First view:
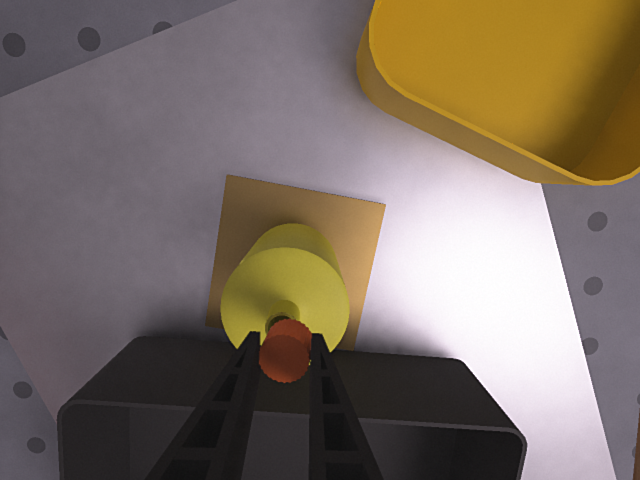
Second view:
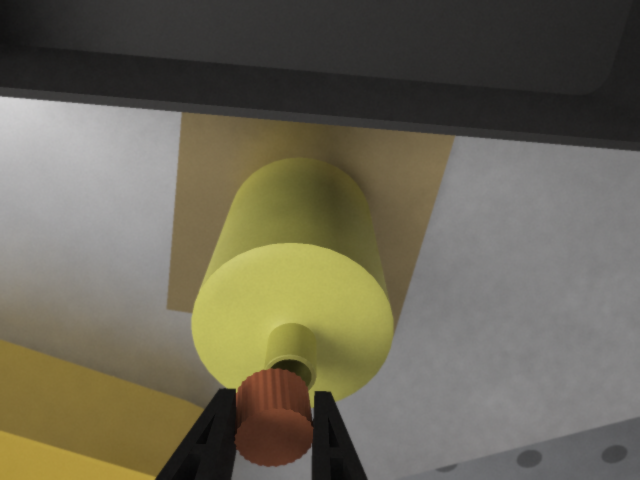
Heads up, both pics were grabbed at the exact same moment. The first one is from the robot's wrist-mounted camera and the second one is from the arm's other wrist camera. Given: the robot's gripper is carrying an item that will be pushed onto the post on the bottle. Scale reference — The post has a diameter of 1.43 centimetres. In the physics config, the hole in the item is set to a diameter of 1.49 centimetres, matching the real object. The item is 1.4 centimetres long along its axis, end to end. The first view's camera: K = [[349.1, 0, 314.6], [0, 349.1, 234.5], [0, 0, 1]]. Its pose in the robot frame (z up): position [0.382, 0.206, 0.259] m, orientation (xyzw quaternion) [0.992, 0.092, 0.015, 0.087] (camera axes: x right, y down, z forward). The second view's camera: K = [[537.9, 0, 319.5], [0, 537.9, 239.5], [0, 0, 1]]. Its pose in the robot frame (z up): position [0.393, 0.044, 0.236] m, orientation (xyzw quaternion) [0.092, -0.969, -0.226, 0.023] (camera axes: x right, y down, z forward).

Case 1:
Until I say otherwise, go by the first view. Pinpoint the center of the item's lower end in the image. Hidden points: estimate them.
(290, 340)
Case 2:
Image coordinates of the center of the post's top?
(281, 328)
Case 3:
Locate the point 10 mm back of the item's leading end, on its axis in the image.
(285, 353)
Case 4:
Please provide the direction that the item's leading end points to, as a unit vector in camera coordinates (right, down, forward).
[0.10, -0.17, 0.98]
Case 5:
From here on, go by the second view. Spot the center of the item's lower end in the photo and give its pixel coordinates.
(272, 397)
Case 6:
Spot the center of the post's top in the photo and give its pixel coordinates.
(289, 376)
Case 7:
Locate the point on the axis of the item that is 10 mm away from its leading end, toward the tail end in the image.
(274, 426)
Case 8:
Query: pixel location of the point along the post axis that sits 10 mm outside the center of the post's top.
(287, 403)
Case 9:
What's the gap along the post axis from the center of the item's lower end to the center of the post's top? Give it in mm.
8.8 mm
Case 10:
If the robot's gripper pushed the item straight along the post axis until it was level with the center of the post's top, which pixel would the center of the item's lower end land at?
(274, 373)
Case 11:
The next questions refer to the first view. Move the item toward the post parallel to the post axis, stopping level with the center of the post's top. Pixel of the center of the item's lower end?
(291, 330)
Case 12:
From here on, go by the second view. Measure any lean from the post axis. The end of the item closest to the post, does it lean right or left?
It leans left.
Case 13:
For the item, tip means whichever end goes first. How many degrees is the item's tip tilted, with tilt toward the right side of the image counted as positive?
-7°
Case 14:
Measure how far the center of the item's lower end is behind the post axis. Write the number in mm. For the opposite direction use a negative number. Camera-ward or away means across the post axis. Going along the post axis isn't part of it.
-0.6
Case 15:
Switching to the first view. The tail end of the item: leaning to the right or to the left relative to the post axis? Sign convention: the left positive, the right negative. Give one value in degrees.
7
